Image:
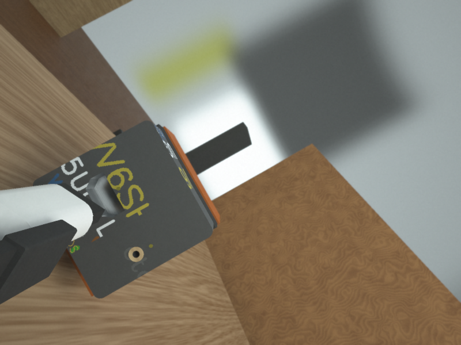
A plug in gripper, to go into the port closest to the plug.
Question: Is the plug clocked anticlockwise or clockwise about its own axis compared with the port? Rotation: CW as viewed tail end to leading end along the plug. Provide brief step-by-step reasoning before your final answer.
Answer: Across its leading end, its midline runs from (59, 193) to (99, 220)
Matched to the port, that would run from (67, 185) to (91, 228)
So it's rolled about 29° anticlockwise
So: anticlockwise
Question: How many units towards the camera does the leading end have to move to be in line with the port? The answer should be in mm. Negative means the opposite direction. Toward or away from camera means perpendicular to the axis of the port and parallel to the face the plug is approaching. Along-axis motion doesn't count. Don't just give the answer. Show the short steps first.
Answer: Leading end at (79, 206), port at (103, 196)
Gap along the axis ≈ 14.2 mm
Pushed straight in, it lands at (94, 203)
Its miss has a component of 9.9 px further from the camera
Scale that way ≈ 1.9 px/mm
Offset = 9.9 / 1.9 = 5.2 mm
So: 5.2
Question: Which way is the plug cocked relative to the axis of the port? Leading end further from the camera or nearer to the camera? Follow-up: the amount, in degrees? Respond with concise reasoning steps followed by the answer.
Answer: Leading end at (79, 206)
30 mm back along its center line: (19, 223)
If it were straight, that would be at (30, 216)
The difference has a component of 13.1 px further from the camera
At about 2.89 px/mm, that's 13.1 / 2.89 = 4.5 mm
Its tail end leans asin(4.5 / 30) = 9° that way, so its leading end points nearer to the camera
So: nearer, 9°
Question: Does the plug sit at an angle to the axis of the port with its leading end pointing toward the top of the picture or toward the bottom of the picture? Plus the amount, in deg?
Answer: up, 3°
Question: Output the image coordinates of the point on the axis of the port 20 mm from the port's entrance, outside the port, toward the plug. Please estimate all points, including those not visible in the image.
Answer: (82, 200)
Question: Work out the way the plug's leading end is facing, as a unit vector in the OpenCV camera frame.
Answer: [0.10, -0.06, 0.99]
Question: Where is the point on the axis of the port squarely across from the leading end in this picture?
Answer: (89, 199)
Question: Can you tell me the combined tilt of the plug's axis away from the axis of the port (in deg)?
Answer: 9°
